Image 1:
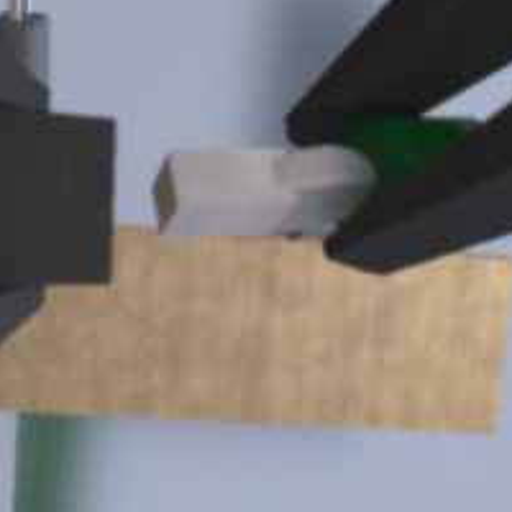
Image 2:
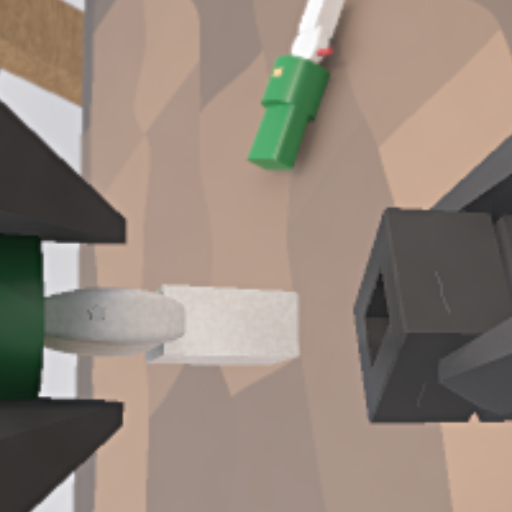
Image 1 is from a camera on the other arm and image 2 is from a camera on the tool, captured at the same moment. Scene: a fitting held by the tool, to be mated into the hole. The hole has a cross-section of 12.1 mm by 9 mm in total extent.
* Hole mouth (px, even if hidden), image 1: (81, 199)
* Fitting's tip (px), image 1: (163, 196)
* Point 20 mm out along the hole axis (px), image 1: (218, 204)
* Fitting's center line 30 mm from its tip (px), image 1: (354, 188)
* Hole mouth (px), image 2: (375, 319)
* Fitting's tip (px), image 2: (284, 330)
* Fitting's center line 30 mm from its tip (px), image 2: (43, 321)
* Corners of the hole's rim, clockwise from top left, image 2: (380, 266), (389, 321), (370, 370), (363, 317)
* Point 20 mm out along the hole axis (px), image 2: (227, 316)
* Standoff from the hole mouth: 0.012 m
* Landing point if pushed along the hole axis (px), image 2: (373, 331)
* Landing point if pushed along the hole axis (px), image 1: (77, 192)
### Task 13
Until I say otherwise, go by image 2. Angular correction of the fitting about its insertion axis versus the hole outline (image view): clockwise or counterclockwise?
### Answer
counterclockwise
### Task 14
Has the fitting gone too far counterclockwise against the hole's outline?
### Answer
No
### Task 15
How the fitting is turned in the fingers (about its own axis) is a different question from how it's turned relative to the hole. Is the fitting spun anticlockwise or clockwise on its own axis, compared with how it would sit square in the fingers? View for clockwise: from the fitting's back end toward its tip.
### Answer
Anticlockwise
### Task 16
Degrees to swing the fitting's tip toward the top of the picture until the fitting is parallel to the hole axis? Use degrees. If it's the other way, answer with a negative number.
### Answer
+1
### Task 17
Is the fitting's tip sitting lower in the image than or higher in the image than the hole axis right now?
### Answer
Lower
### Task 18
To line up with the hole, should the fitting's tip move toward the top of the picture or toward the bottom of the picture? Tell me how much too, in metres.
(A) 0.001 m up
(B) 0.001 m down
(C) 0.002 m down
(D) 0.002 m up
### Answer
D
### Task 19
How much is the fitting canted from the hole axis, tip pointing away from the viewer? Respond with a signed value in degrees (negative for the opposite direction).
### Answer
+10
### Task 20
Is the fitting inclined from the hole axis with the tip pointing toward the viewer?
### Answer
No
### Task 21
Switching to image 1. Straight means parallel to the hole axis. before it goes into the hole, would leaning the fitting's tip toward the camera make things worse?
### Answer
no
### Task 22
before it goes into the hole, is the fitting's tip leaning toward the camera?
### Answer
no
